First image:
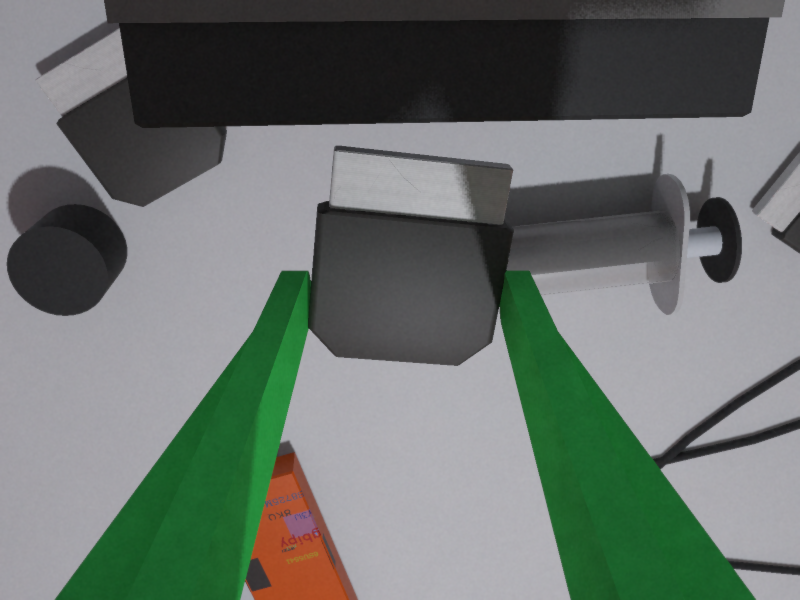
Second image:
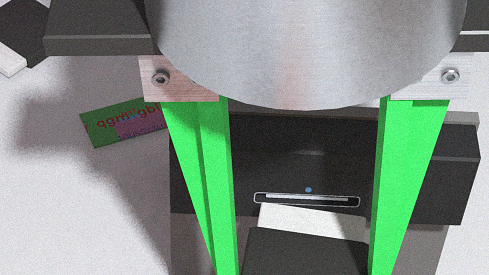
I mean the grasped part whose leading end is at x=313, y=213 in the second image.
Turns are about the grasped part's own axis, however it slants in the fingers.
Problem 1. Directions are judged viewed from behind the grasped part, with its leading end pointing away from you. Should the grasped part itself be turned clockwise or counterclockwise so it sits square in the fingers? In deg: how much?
4.6° counterclockwise
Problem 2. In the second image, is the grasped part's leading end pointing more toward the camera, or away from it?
away
